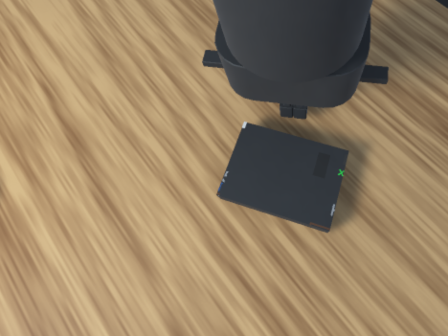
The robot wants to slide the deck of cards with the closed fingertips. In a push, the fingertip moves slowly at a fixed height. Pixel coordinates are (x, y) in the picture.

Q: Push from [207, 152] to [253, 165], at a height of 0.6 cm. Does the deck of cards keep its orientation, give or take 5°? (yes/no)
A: yes
